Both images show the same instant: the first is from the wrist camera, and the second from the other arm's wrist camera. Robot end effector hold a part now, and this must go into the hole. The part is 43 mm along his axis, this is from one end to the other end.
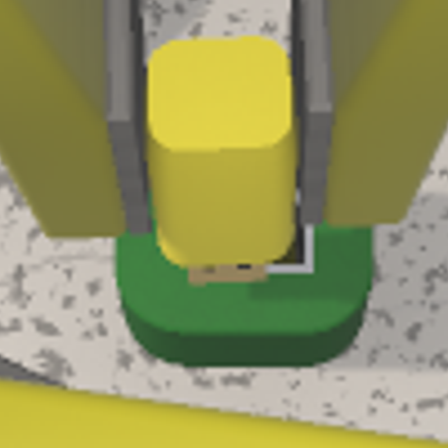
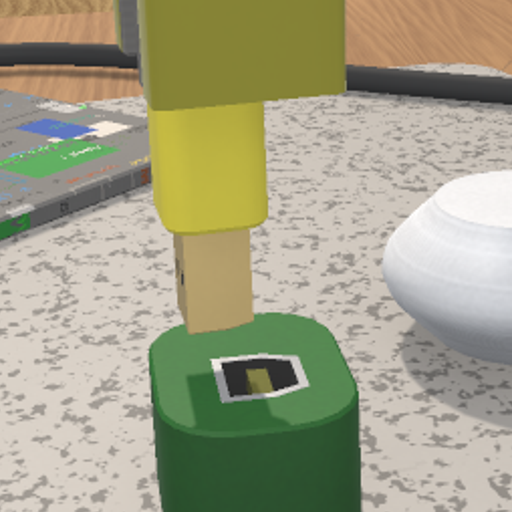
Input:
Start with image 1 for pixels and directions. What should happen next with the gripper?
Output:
Twist the part 4° clockwise, as seen from its back end. Move the part 4.4 mm right and 3.9 mm farther from the camera. Then push it straight in.
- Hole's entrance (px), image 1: (266,230)
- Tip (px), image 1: (226,249)
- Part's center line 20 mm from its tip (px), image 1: (223,186)
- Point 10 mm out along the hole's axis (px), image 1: (267,200)
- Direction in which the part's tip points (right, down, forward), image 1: [-0.06, 0.20, 0.98]
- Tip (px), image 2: (216,316)
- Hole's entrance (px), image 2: (260,375)
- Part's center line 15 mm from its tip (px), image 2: (208,186)
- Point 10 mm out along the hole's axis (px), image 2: (255,289)
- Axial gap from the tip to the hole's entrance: 5.5 mm
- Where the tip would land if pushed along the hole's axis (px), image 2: (218,362)
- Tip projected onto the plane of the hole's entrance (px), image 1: (226,265)
